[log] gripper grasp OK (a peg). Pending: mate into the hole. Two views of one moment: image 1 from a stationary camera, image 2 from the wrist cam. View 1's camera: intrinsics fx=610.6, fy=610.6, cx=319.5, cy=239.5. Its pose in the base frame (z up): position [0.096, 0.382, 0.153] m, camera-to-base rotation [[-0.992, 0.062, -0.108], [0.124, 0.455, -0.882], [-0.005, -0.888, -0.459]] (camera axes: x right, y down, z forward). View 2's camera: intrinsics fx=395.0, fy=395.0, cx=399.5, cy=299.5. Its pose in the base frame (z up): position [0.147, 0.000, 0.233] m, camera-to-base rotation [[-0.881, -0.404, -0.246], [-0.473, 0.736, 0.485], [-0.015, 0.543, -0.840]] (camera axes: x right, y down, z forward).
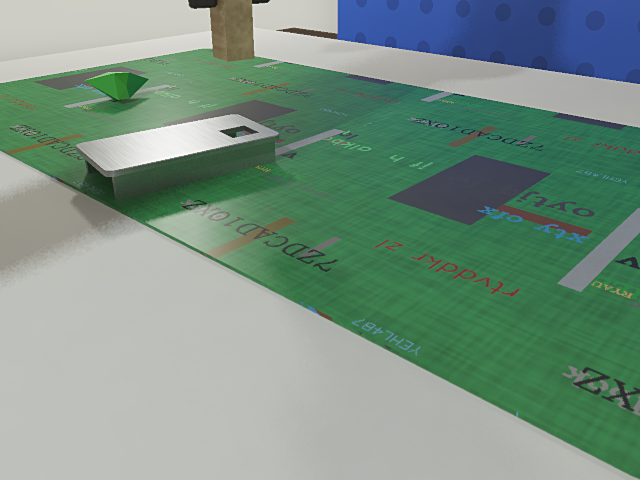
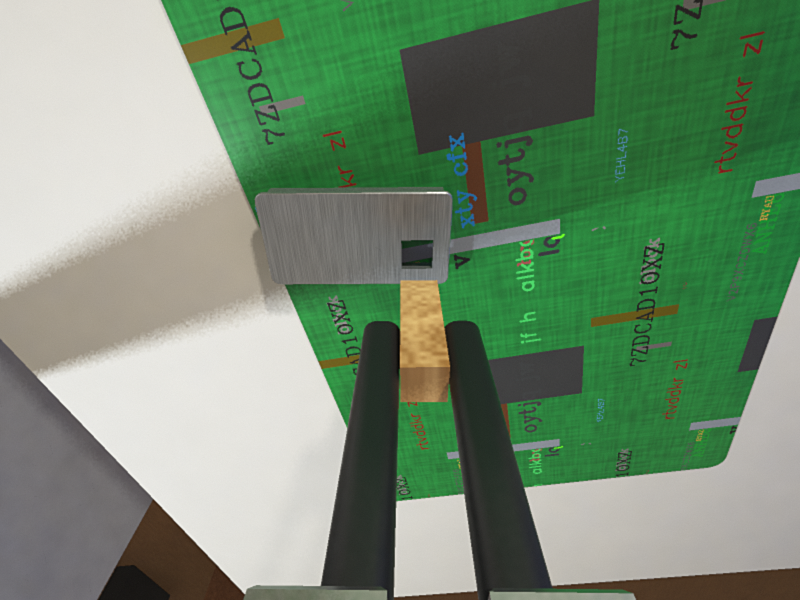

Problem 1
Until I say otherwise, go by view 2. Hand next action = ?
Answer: It's lined up and straight, so push it straight in.
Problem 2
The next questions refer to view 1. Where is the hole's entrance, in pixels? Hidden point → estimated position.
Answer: [238, 131]
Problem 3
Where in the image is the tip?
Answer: [233, 57]
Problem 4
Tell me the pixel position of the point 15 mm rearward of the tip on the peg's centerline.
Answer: [231, 25]
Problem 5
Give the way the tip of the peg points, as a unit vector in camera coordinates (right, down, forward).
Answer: [0.00, 0.89, 0.45]
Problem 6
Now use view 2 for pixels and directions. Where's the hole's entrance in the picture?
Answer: [417, 254]
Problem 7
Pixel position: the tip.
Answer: [418, 295]
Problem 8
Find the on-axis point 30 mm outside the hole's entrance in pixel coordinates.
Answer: [418, 286]
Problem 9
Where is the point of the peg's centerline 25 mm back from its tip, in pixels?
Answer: [421, 332]
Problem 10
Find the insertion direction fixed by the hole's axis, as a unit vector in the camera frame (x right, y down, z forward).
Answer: [0.02, -0.54, 0.84]
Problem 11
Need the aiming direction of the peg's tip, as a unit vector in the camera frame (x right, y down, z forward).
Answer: [0.00, -0.54, 0.84]
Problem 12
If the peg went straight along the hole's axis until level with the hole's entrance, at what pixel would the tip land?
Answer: [416, 255]
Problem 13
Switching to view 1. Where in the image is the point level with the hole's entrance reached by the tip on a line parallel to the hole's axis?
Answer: [238, 131]
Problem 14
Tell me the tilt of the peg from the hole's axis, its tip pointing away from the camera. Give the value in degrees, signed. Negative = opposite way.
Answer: 0
